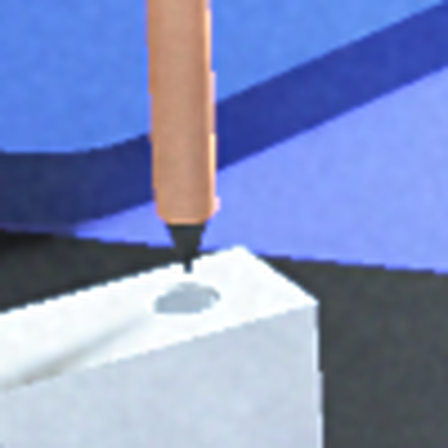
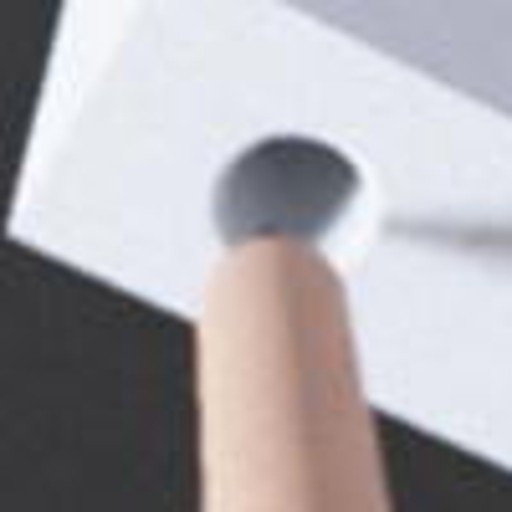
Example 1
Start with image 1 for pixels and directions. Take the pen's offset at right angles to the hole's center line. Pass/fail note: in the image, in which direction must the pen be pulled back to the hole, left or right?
Left
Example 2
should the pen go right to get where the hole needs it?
no
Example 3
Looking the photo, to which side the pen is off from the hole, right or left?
Right
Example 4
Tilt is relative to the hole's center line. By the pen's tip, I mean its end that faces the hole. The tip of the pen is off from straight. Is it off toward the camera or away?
away
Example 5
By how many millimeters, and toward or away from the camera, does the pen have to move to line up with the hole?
1.6 mm toward the camera.
